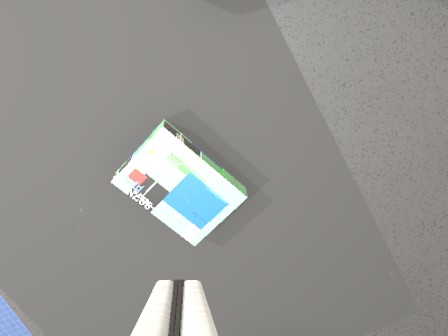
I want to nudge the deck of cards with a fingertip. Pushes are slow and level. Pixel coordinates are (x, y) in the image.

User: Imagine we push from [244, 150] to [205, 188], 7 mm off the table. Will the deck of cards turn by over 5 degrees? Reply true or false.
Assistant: true
